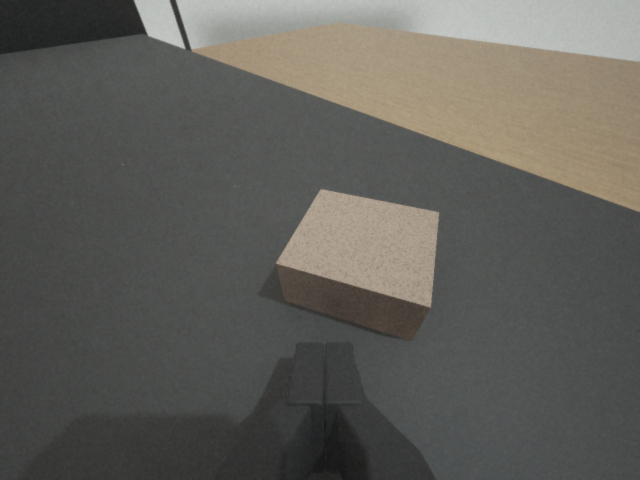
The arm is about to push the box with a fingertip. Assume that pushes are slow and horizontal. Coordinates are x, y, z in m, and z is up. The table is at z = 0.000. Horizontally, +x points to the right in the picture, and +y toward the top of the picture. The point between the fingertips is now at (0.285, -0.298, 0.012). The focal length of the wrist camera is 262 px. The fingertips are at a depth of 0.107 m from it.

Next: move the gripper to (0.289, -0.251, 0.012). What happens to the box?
It slides, and turns clockwise by about 10° (seen from above).

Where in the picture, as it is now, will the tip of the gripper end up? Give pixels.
(331, 276)

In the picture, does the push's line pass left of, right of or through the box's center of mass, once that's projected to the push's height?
Left of it

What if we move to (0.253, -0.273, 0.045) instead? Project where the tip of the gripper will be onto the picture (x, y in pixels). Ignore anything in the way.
(237, 272)
